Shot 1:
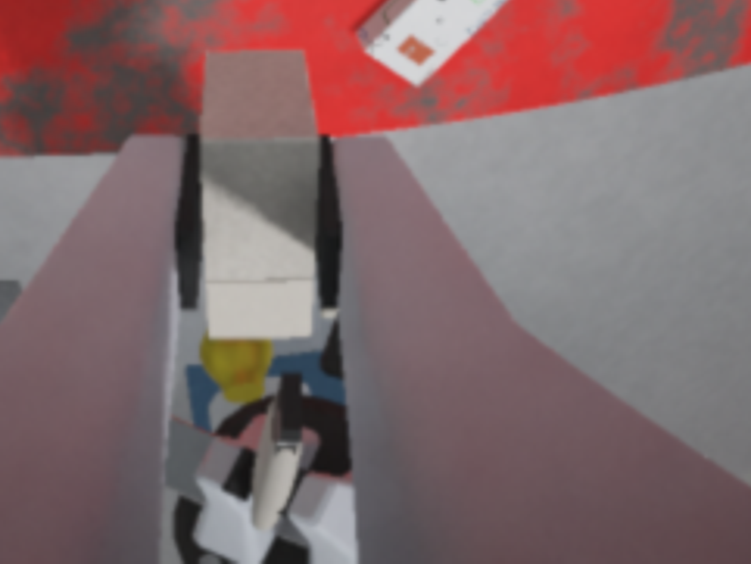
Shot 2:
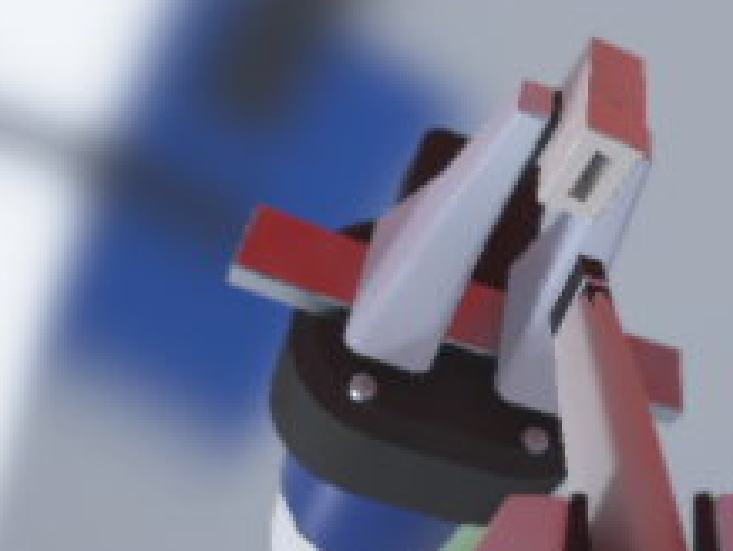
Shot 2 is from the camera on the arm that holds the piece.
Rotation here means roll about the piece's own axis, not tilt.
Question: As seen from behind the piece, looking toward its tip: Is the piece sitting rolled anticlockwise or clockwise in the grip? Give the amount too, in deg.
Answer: 25.6 deg clockwise
